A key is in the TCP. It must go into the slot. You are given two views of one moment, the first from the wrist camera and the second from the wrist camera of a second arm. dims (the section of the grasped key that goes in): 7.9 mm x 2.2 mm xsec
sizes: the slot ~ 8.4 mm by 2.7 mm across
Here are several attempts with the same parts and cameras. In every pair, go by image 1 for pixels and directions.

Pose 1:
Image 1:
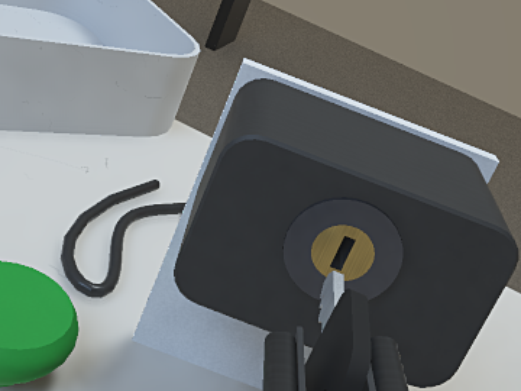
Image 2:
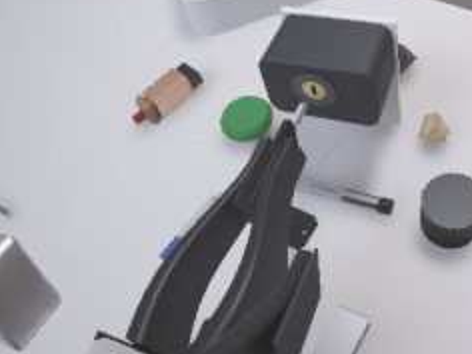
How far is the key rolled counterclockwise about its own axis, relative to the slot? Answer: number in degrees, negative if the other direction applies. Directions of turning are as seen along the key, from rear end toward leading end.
-1.3

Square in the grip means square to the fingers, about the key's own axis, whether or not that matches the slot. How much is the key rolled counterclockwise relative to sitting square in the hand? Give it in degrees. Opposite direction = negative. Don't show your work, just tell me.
-21.3

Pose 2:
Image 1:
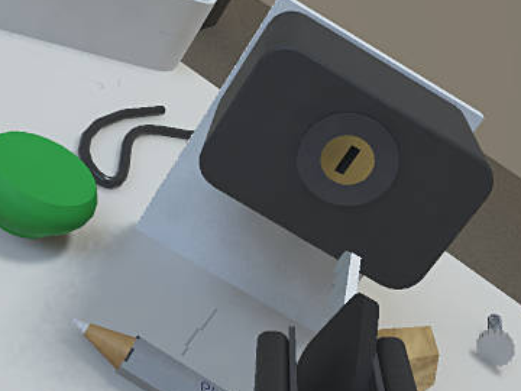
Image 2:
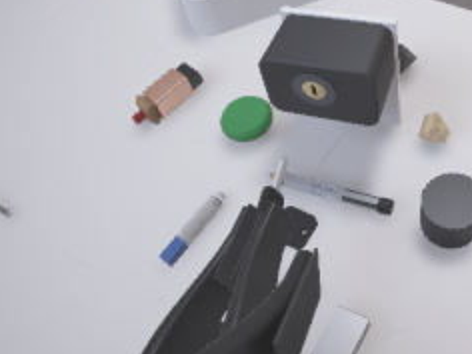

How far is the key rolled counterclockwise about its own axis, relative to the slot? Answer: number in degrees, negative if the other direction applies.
0.8

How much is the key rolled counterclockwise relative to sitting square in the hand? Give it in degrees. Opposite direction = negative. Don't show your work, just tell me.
-27.8
